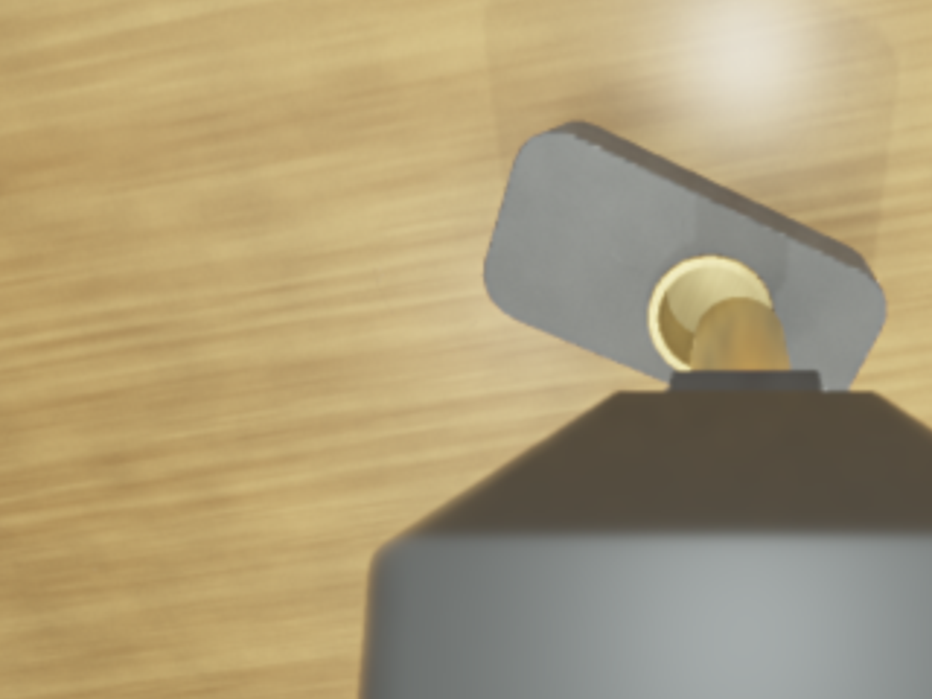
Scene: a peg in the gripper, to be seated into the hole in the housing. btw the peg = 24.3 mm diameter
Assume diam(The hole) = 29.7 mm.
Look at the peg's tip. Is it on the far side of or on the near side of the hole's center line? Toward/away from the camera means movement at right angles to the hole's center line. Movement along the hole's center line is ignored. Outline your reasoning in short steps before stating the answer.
Leading end at (739, 341), hole at (711, 320)
Gap along the axis ≈ 7.7 mm
Pushed straight in, it lands at (739, 332)
Its miss has a component of 9.5 px to the far side
Scale that way ≈ 3.55 px/mm
Offset = 9.5 / 3.55 = 2.7 mm
Answer: far side
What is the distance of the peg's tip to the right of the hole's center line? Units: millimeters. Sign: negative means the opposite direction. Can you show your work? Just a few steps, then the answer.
Leading end at (739, 341), hole at (711, 320)
Gap along the axis ≈ 7.7 mm
Pushed straight in, it lands at (739, 332)
Its miss has a component of 29.1 px right
Scale that way ≈ 3.65 px/mm
Offset = 29.1 / 3.65 = 8.0 mm
Answer: 8.0
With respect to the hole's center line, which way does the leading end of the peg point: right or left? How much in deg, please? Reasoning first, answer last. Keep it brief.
Leading end at (739, 341)
10 mm back along its center line: (739, 353)
If it were straight, that would be at (739, 354)
The difference has a component of 0.6 px right
At about 3.91 px/mm, that's 0.6 / 3.91 = 0.2 mm
Its tail end leans asin(0.2 / 10) = 1° that way, so its leading end points left
Answer: left, 1 degree
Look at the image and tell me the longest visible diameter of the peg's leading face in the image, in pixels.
91 px
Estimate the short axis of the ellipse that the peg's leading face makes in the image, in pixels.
87 px
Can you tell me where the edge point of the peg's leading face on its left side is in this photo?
(694, 338)
